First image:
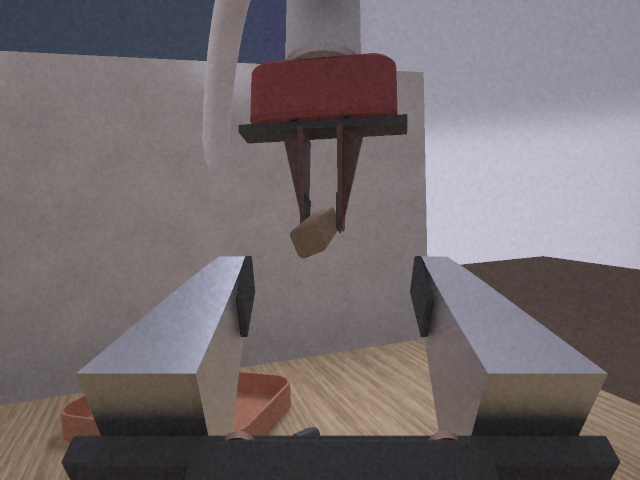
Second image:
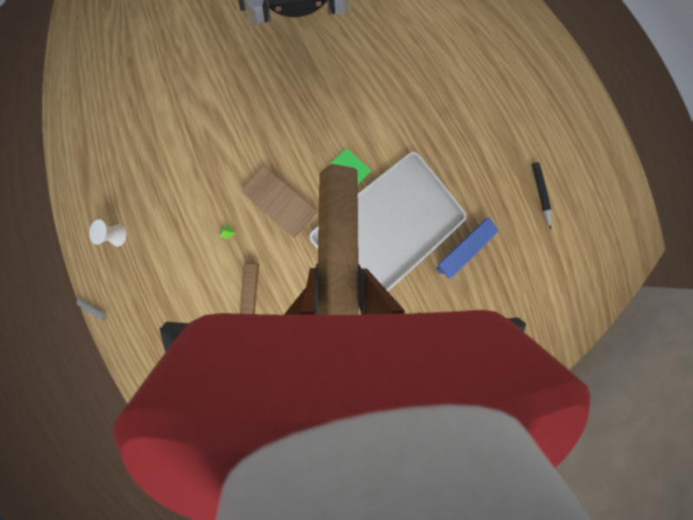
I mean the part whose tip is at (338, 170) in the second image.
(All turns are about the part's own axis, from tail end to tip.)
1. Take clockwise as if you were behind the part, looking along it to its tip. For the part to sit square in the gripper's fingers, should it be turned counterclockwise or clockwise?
counterclockwise

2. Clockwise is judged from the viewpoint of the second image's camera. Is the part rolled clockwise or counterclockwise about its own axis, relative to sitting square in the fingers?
clockwise

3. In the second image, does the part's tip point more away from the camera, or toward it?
away

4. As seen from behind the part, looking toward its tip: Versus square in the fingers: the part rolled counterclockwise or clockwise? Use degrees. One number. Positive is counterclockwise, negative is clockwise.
-20

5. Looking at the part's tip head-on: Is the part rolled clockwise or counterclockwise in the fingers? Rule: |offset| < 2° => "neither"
counterclockwise
